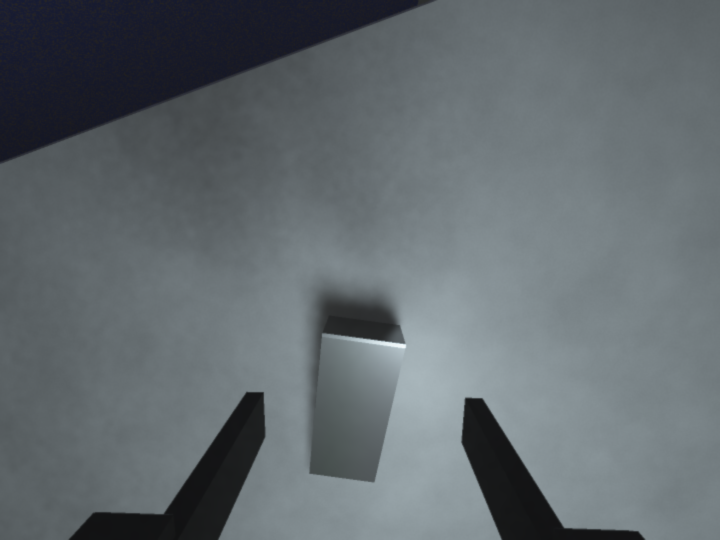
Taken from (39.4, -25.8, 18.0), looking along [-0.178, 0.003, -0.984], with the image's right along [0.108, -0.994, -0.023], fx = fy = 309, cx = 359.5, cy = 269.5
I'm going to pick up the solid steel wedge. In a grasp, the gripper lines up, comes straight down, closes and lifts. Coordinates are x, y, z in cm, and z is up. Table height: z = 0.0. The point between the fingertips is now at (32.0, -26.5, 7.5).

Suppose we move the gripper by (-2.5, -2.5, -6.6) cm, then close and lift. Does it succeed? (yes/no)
no

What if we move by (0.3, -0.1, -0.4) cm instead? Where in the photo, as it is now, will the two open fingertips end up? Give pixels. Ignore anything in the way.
(273, 398) and (462, 403)

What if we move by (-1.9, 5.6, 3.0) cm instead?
(42, 513) and (291, 522)

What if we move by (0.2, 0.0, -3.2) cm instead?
(287, 365) and (442, 369)

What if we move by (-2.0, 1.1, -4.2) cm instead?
(268, 393) and (410, 397)

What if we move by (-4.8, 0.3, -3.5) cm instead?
(277, 452) and (420, 456)

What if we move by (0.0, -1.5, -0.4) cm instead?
(308, 409) and (497, 414)
